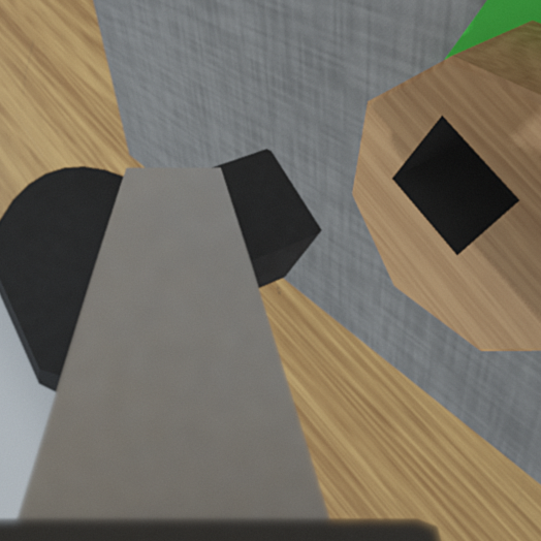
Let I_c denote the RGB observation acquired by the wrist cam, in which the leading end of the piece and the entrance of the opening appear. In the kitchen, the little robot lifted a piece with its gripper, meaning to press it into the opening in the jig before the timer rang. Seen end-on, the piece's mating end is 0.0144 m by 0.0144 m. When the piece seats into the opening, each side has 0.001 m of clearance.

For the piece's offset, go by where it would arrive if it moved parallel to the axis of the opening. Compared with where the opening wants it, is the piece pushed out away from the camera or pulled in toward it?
Pushed out
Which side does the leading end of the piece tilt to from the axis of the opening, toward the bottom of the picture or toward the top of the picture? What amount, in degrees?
Down, 5°
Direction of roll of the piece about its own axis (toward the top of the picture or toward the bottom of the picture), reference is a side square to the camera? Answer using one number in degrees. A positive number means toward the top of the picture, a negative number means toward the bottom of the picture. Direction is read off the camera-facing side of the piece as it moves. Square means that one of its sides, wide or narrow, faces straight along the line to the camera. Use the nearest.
+20
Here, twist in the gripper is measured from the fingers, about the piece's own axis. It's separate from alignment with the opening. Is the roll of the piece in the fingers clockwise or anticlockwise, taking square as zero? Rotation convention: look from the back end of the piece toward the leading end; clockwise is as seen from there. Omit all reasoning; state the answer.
Clockwise
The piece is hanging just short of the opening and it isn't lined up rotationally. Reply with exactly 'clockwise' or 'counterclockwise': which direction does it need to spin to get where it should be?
counterclockwise
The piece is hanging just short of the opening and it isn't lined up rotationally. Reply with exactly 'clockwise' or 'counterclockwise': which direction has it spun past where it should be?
clockwise
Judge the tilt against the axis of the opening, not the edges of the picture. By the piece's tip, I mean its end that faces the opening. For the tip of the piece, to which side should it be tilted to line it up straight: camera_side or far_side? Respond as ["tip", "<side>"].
["tip", "far_side"]
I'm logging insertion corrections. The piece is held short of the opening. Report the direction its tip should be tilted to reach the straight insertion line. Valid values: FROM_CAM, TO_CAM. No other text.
FROM_CAM
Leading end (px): [280, 214]
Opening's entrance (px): [450, 188]
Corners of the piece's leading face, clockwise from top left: [271, 150], [321, 230], [288, 272], [244, 200]
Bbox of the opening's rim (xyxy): [391, 114, 520, 255]
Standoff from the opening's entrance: 25.1 mm
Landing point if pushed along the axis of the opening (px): [400, 153]
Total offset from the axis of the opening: 10.2 mm
